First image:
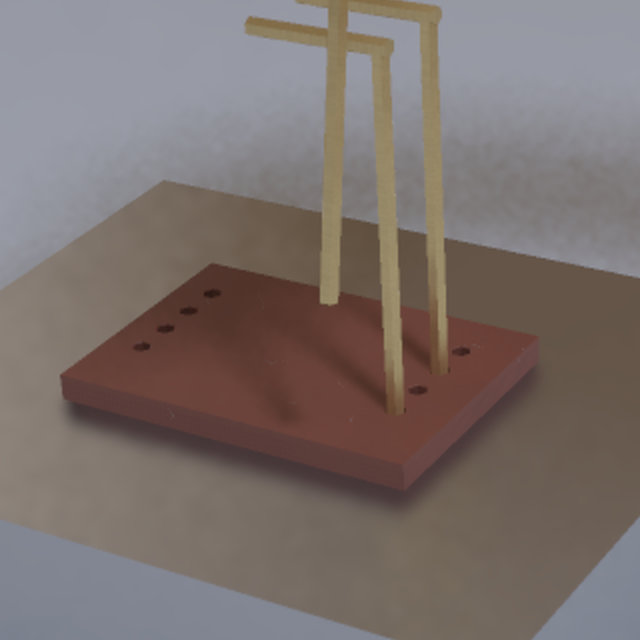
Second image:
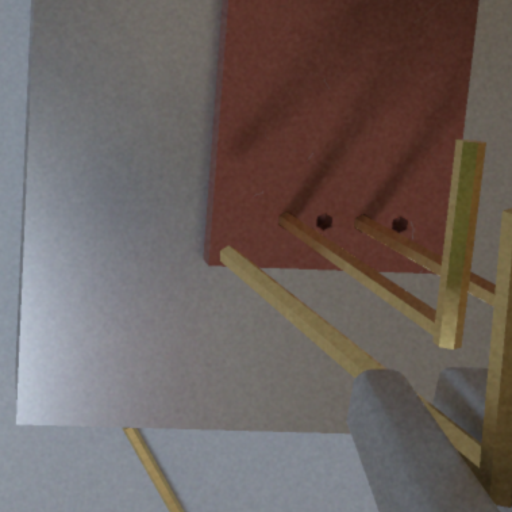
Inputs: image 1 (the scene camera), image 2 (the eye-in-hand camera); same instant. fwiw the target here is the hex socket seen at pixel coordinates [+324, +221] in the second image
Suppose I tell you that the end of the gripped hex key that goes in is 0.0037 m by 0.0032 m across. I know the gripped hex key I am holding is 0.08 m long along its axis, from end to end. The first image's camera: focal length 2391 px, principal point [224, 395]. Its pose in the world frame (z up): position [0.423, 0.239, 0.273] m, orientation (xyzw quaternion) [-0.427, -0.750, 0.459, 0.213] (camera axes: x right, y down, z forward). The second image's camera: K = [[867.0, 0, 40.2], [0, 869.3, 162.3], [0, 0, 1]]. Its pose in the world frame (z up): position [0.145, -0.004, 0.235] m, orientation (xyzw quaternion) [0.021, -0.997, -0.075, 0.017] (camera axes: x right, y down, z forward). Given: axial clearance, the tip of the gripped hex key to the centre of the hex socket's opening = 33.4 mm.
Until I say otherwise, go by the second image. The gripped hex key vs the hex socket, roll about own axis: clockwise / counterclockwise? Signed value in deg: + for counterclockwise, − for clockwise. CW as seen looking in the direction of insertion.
3

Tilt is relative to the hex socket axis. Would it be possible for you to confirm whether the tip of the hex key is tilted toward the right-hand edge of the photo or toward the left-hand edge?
It is tilted toward the left-hand edge.

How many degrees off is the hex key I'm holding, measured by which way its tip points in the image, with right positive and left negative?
-6°

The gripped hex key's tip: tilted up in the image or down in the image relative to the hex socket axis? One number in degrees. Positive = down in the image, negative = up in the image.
-2

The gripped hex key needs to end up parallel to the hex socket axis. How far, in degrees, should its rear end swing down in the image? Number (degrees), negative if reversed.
-2

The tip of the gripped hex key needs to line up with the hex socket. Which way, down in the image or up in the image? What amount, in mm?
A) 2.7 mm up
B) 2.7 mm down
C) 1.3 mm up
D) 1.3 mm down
D
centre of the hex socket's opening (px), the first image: [418, 389]
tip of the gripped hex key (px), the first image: [328, 301]
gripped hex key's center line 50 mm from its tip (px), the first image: [337, 28]
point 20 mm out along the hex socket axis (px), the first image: [414, 297]
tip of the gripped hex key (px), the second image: [228, 255]
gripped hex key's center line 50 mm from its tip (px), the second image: [360, 364]
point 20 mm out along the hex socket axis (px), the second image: [359, 243]
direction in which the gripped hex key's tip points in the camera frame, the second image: [-0.14, -0.18, 0.97]
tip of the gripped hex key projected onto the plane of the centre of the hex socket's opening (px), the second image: [191, 217]
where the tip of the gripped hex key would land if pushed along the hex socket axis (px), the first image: [338, 462]

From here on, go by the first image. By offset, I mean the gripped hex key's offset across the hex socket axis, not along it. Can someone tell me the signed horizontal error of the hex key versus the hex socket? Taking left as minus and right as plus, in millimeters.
-15.7 mm

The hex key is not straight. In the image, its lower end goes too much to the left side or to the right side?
left

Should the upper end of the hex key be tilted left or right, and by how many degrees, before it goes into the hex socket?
Left, 5 degrees
